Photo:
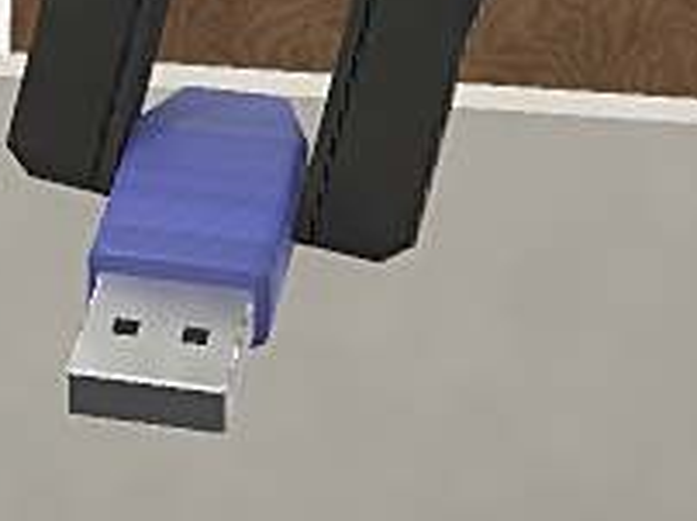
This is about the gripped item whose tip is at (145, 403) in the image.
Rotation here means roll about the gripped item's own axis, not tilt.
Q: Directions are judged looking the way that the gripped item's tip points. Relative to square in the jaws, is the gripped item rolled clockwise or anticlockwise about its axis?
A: Clockwise
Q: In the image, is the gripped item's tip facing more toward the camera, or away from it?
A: Toward
